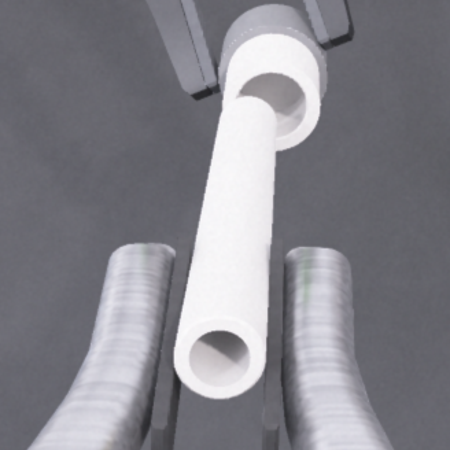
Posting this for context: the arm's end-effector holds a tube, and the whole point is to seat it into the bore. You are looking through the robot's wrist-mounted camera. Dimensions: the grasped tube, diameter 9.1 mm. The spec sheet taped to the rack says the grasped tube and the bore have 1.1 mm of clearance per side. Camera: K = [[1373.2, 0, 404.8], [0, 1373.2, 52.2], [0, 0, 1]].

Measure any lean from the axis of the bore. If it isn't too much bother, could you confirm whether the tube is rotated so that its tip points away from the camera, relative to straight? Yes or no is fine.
Yes

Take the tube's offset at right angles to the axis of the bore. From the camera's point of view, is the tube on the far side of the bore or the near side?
The far side

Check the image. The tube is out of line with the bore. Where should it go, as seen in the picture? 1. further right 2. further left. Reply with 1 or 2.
1

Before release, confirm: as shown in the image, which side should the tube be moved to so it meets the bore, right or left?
Right

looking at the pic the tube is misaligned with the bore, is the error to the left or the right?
to the left
